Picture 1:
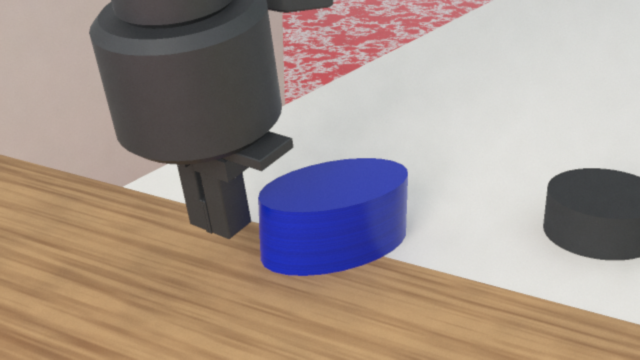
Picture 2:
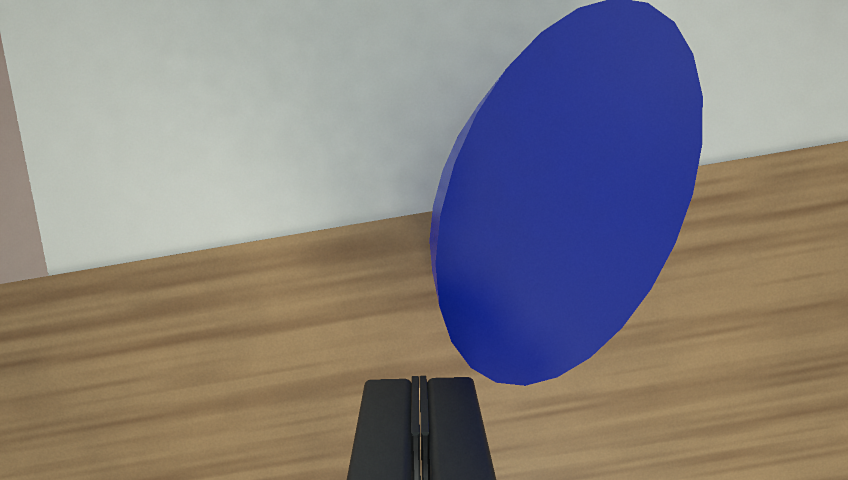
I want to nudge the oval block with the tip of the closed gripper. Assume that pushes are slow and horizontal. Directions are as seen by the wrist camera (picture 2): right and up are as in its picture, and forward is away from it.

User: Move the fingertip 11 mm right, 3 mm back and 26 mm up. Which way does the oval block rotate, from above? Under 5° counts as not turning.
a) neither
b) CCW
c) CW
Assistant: a

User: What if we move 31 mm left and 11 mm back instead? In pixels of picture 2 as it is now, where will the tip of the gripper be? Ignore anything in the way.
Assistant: (290, 425)

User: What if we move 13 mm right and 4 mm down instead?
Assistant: (468, 419)

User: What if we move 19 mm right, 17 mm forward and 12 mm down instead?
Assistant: (482, 420)

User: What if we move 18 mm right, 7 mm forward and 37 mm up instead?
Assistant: (481, 266)
